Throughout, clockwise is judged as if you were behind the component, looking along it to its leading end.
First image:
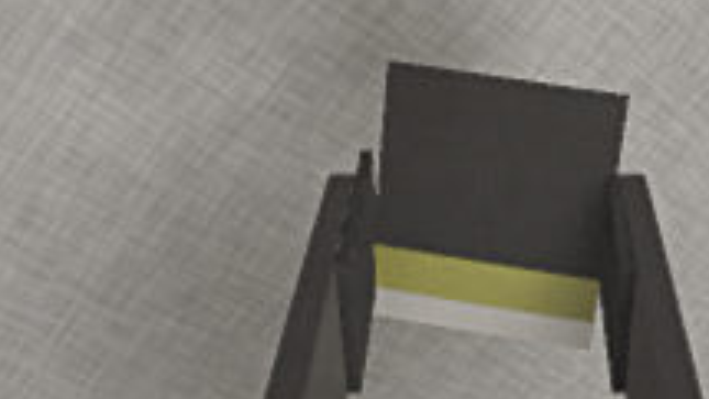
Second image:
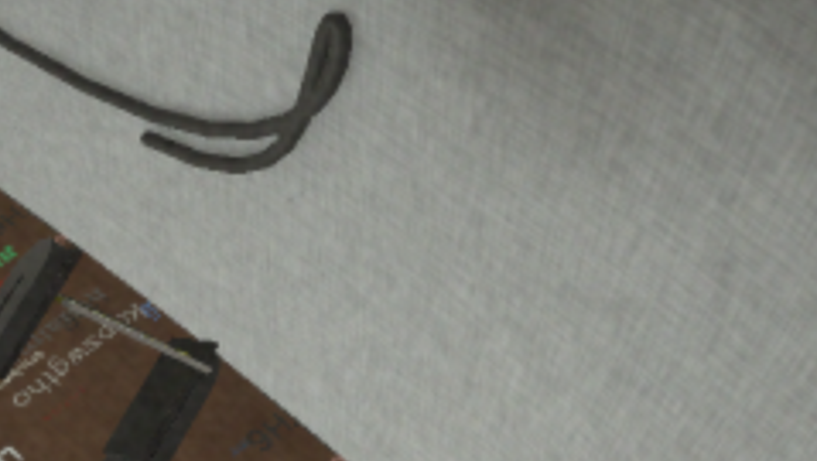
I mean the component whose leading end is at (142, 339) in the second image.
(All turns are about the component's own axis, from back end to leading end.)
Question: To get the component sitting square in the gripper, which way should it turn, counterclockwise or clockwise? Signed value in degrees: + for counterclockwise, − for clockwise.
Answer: 8.4
